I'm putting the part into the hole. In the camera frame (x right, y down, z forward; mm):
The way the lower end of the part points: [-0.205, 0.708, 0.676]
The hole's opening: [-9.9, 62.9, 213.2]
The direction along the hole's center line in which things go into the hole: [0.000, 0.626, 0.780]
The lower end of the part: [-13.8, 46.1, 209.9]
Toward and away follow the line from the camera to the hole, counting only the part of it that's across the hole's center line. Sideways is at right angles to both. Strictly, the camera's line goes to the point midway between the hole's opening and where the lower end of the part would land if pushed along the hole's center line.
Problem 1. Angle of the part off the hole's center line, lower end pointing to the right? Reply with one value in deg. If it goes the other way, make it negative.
-13
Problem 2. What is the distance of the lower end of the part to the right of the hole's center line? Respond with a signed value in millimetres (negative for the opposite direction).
-2.5
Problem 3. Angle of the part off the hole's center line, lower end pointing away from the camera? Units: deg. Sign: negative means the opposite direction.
-6
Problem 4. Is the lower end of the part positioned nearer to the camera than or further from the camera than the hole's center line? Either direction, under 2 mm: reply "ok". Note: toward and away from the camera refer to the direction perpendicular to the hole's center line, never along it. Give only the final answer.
further
